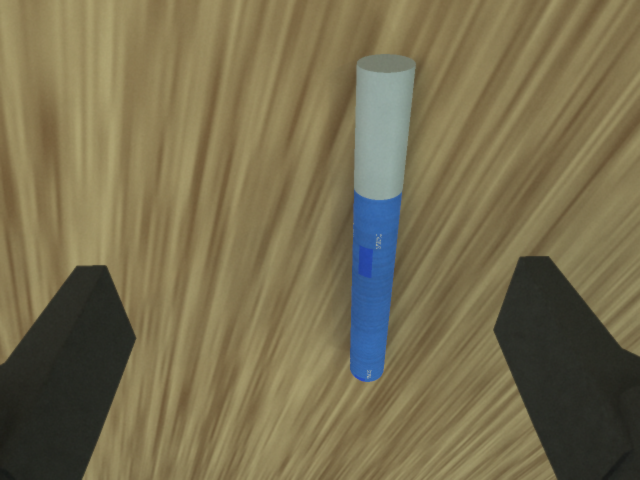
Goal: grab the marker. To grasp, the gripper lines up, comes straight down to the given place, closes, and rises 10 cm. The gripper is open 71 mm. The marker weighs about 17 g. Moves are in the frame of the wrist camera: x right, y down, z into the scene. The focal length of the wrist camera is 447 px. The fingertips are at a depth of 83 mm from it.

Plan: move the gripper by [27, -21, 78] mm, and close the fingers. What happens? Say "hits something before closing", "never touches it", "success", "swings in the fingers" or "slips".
success
